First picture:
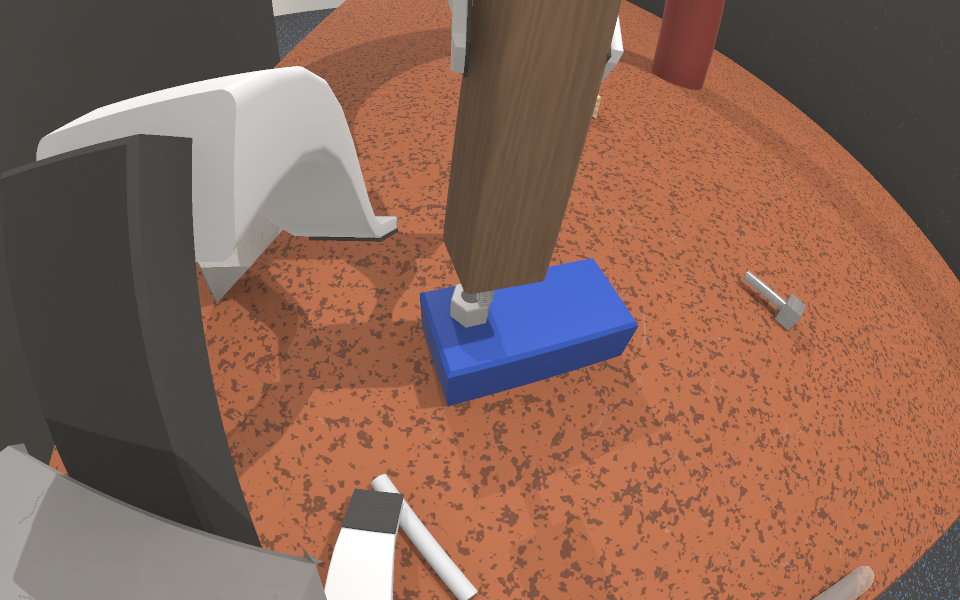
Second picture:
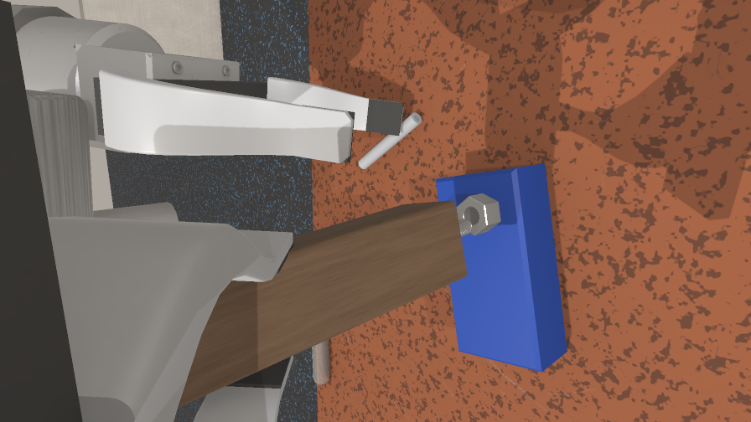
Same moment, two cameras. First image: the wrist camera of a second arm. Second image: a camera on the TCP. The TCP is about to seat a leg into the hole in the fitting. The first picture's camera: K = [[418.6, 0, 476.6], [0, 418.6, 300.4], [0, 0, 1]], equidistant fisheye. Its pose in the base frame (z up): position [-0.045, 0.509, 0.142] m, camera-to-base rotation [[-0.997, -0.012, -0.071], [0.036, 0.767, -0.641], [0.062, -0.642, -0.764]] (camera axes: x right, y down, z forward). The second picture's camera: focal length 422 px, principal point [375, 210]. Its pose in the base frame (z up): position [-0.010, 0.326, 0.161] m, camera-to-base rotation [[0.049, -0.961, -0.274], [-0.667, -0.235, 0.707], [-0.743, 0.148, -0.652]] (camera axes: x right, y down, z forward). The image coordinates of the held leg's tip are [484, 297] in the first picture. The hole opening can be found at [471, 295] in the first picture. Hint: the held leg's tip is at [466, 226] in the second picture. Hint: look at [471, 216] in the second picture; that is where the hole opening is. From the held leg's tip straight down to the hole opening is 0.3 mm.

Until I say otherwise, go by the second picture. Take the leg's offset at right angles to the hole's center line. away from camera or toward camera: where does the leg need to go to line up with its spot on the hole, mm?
toward camera, 3.3 mm

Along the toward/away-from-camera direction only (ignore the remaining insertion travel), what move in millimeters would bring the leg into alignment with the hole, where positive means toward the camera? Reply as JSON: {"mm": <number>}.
{"mm": 3.3}

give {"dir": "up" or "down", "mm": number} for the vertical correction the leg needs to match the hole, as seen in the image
{"dir": "up", "mm": 3.3}

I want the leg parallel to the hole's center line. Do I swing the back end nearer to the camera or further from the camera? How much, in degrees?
2° nearer

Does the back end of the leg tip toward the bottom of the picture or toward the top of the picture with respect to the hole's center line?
down

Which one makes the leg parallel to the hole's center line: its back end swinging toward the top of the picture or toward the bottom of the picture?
up
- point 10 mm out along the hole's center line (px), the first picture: [473, 275]
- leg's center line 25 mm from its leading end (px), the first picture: [495, 244]
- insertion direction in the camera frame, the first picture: [-0.06, 0.64, 0.76]
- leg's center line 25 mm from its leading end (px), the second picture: [421, 242]
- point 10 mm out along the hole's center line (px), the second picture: [454, 220]
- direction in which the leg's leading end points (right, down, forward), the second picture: [0.75, -0.20, 0.63]
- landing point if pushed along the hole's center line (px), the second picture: [466, 226]
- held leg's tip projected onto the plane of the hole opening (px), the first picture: [484, 298]

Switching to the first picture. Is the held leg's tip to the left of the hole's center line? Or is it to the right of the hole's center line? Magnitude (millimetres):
4.6 mm right

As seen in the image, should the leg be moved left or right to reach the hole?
Left
